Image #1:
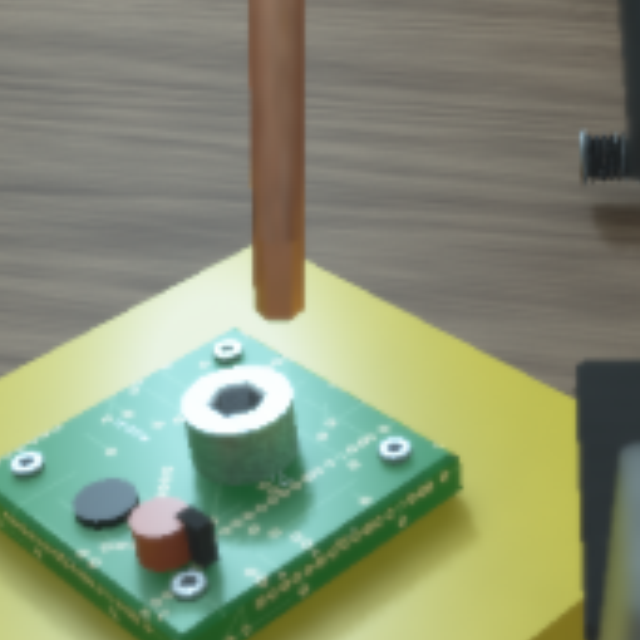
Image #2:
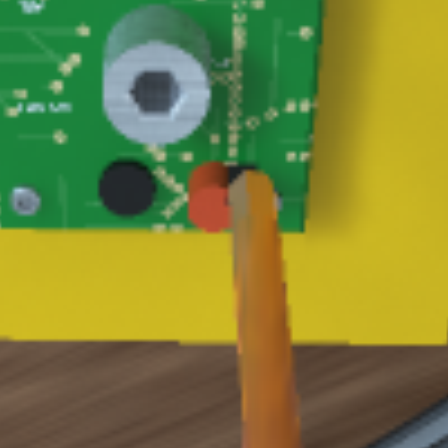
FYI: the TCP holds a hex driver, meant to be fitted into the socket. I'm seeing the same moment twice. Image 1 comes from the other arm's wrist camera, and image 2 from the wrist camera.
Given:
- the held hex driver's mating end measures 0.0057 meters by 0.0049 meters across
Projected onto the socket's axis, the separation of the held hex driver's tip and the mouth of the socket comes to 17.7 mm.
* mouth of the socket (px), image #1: [236, 398]
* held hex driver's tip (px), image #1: [279, 311]
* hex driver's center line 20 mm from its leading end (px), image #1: [277, 146]
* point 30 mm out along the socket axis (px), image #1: [201, 181]
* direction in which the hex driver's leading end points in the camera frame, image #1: [-0.05, 0.89, 0.46]
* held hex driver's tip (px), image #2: [251, 190]
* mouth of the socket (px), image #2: [155, 95]
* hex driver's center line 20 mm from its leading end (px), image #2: [259, 286]
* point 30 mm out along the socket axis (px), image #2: [150, 256]
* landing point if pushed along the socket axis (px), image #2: [251, 98]
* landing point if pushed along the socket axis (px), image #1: [297, 438]
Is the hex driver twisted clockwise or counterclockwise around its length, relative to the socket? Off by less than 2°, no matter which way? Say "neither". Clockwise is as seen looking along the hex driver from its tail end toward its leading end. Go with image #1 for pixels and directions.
clockwise
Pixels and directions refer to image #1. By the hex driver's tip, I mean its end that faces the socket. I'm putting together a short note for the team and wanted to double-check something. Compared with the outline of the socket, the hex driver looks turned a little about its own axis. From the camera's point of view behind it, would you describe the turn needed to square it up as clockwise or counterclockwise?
Counterclockwise
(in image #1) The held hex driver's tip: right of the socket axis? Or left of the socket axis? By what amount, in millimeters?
6 mm right
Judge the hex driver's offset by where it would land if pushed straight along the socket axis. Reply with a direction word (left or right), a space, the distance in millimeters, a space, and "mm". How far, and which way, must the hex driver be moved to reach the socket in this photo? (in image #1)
left 6 mm
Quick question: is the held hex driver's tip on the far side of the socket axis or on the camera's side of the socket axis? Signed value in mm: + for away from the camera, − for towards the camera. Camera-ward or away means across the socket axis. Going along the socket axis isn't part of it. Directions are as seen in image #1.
-10
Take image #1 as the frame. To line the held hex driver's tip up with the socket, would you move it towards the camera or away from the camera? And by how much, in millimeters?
10 mm away
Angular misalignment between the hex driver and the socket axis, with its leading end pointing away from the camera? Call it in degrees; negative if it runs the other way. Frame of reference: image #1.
-2
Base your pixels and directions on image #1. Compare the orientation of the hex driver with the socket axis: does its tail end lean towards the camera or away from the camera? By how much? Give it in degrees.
2° away
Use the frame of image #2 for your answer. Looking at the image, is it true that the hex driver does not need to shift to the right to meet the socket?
Yes
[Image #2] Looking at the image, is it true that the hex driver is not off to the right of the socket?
No
